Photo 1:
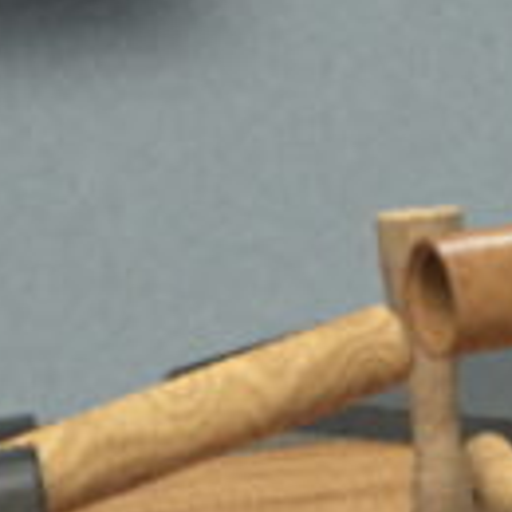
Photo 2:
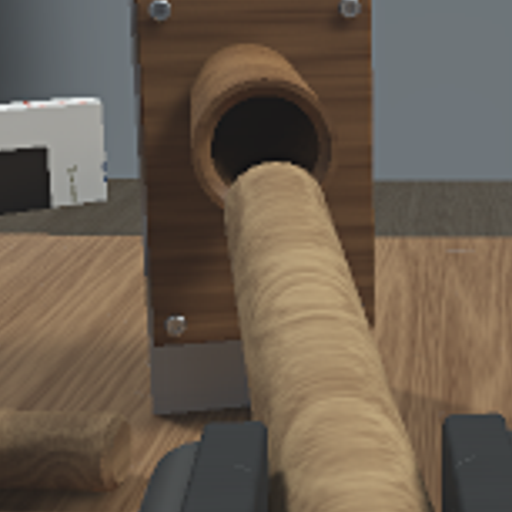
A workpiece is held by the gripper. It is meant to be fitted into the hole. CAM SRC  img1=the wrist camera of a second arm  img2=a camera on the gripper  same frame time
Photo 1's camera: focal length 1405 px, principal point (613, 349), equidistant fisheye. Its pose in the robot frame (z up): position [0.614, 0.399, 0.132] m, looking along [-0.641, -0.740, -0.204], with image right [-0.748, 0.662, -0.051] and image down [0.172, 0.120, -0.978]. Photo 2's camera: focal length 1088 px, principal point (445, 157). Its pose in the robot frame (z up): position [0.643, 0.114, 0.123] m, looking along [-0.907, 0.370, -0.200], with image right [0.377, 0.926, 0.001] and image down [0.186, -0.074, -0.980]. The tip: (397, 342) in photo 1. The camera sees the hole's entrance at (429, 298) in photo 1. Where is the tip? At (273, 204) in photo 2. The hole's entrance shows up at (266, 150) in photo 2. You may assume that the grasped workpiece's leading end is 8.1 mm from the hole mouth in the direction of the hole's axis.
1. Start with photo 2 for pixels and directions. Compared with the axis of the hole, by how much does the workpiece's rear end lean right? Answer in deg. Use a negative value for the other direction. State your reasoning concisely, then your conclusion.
Tip at (273, 204)
50 mm back along its center line: (311, 359)
If it were straight, that would be at (303, 296)
The difference has a component of 6.7 px right
At about 7.69 px/mm, that's 6.7 / 7.69 = 0.9 mm
Its rear end leans asin(0.9 / 50) = 1° that way, so its tip points left
Answer: 1

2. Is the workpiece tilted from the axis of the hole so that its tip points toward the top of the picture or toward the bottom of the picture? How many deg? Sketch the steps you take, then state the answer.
Tip at (273, 204)
50 mm back along its center line: (311, 359)
If it were straight, that would be at (303, 296)
The difference has a component of 65.9 px toward the bottom of the picture
At about 7.3 px/mm, that's 65.9 / 7.3 = 9.0 mm
Its rear end leans asin(9.0 / 50) = 10° that way, so its tip points toward the top of the picture
Answer: 10 degrees up

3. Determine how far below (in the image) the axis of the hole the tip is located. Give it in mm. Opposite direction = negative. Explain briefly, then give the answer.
Tip at (273, 204), hole at (266, 150)
Gap along the axis ≈ 8.1 mm
Pushed straight in, it lands at (269, 194)
Its miss has a component of 43.3 px toward the bottom of the picture
Scale that way ≈ 5.48 px/mm
Offset = 43.3 / 5.48 = 7.9 mm
Answer: 7.9
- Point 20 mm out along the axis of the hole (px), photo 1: (340, 312)
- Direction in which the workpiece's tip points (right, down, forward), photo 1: [0.81, -0.33, 0.49]
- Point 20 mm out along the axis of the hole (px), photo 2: (275, 174)
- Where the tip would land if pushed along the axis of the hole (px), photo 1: (433, 336)
